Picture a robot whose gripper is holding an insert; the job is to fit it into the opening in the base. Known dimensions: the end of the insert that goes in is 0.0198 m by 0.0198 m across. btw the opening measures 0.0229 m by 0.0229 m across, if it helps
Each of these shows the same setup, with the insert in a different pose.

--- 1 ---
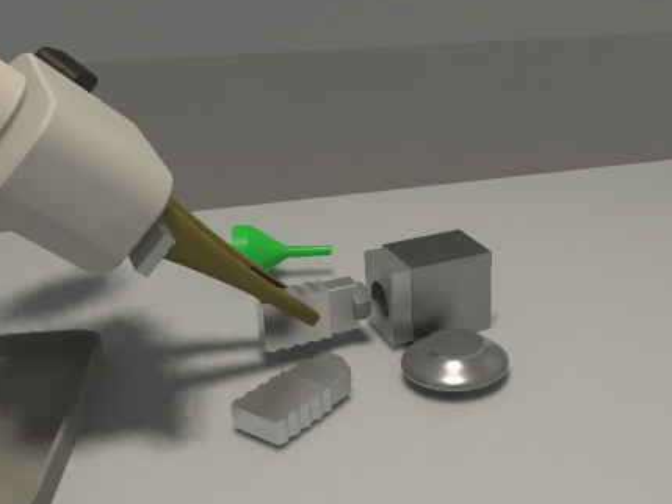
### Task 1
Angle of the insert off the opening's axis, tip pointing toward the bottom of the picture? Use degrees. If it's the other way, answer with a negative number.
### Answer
0
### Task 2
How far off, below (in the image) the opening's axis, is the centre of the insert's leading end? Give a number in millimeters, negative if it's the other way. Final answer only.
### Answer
-3
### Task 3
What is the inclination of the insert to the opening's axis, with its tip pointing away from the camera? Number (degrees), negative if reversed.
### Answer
0
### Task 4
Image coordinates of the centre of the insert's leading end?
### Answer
(364, 299)
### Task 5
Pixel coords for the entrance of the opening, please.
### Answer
(379, 301)
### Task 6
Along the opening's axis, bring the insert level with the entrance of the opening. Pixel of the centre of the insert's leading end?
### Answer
(375, 297)
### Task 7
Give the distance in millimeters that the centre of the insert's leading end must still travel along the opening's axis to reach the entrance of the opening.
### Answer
7 mm

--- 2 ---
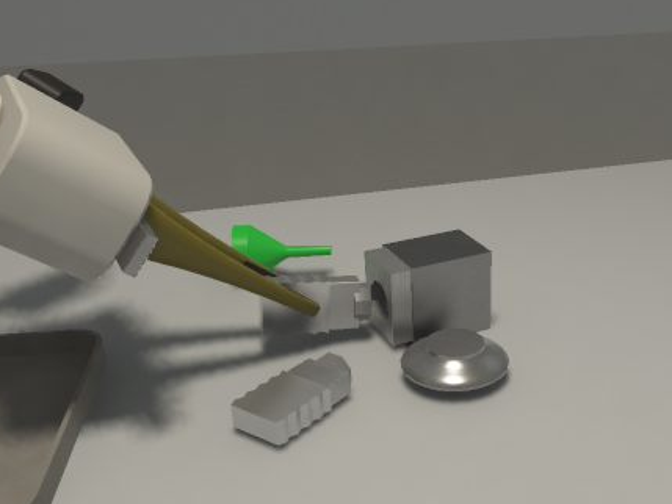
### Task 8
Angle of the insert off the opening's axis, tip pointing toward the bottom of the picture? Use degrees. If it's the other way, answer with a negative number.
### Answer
10
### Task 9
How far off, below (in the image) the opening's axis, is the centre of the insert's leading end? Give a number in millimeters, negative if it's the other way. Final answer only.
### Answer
-1
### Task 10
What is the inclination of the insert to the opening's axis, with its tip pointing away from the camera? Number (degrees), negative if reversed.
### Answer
-6
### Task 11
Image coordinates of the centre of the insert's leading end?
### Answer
(367, 301)
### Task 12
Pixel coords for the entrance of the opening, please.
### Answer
(379, 301)
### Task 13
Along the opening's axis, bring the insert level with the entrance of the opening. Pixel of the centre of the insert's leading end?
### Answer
(374, 299)
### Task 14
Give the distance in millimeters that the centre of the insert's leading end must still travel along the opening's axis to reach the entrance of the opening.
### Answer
4 mm

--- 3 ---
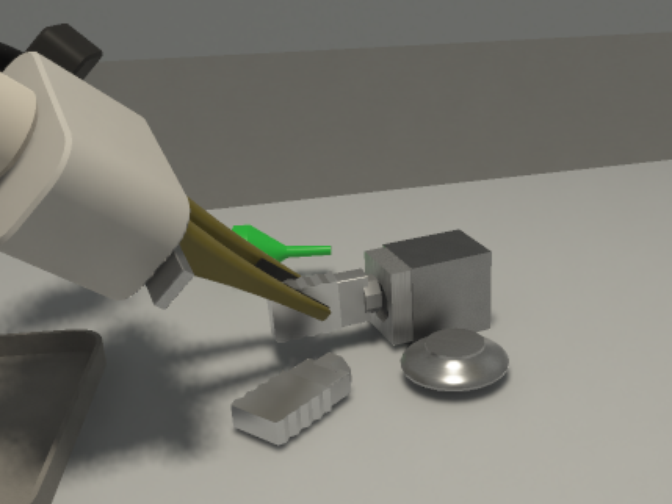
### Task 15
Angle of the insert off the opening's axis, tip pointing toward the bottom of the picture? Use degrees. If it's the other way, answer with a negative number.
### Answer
1
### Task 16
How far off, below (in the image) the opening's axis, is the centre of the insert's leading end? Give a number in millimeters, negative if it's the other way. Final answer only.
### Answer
-5
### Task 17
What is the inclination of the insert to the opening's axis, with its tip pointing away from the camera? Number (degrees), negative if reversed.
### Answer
-6
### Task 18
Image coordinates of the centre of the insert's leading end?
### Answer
(376, 292)
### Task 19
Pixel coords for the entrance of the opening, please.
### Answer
(379, 301)
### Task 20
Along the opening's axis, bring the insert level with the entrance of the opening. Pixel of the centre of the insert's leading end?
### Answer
(378, 292)
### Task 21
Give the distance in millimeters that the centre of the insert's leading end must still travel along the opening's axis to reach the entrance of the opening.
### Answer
1 mm

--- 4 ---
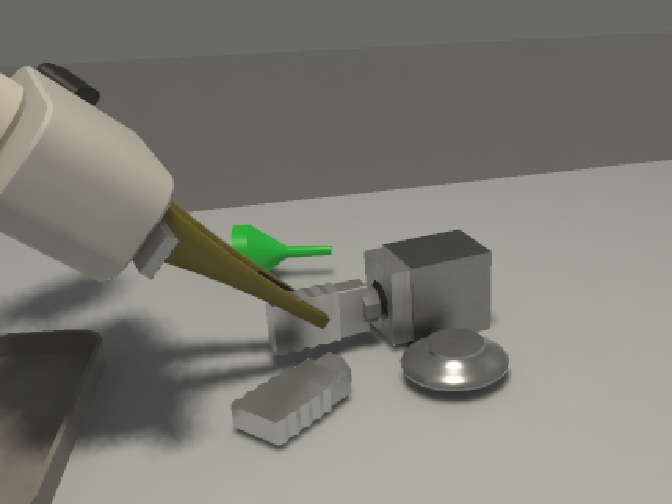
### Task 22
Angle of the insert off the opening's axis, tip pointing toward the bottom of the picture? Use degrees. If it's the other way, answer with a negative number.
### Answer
0
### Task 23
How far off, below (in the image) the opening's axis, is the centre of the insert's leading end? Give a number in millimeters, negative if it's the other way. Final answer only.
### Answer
0
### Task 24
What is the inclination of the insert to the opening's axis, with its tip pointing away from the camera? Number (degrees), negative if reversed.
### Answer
0
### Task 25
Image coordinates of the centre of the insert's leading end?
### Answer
(374, 302)
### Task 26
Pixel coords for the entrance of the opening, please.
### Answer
(379, 301)
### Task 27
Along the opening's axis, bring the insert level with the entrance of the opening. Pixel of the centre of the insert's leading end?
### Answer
(379, 301)
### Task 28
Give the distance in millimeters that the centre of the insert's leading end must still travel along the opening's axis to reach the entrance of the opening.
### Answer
3 mm

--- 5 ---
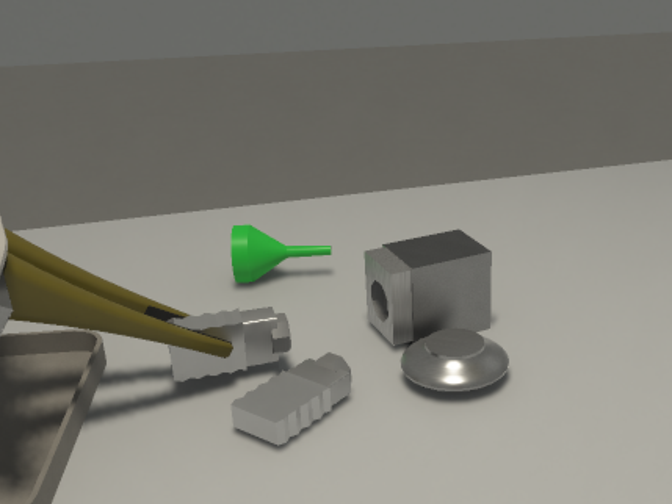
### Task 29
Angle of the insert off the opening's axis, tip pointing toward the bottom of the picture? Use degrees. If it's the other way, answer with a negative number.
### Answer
4
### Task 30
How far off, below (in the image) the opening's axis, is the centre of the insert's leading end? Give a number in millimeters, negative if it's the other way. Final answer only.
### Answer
5
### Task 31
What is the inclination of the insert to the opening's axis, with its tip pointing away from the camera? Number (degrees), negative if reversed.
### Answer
-6
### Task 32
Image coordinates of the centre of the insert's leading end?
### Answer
(287, 332)
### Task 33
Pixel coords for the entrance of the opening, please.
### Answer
(379, 301)
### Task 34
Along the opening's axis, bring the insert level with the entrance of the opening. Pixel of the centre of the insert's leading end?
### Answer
(383, 309)
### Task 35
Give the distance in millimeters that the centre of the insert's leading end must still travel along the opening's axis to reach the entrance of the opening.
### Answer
55 mm
